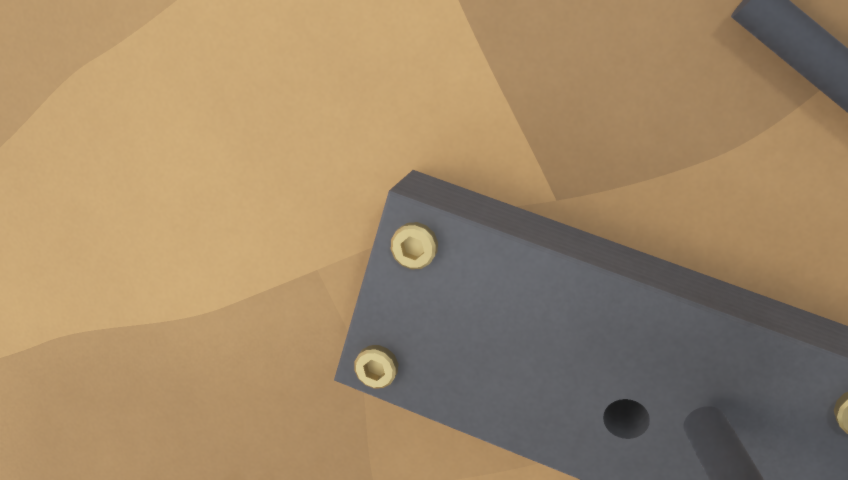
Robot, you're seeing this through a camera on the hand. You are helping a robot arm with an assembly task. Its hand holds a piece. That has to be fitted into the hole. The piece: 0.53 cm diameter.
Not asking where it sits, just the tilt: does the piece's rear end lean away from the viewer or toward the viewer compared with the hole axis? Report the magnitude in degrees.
8° away
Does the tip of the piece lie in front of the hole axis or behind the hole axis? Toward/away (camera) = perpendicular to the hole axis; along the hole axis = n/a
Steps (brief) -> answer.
Tip at (704, 423), hole at (626, 419)
Gap along the axis ≈ 3.2 mm
Pushed straight in, it lands at (701, 410)
Its miss has a component of 4.4 px toward the viewer
Scale that way ≈ 6.87 px/mm
Offset = 4.4 / 6.87 = 0.6 mm
Answer: in front
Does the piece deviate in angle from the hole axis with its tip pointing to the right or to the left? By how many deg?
12° left
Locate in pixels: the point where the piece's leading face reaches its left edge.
(683, 427)
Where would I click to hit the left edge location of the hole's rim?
(603, 420)
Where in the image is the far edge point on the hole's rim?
(629, 438)
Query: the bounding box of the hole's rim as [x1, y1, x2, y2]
[603, 399, 649, 438]
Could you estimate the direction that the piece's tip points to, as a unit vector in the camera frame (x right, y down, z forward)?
[0.01, -0.40, 0.92]
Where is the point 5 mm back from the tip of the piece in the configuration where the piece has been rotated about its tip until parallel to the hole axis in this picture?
(710, 446)
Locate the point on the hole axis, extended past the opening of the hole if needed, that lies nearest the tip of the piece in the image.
(626, 432)
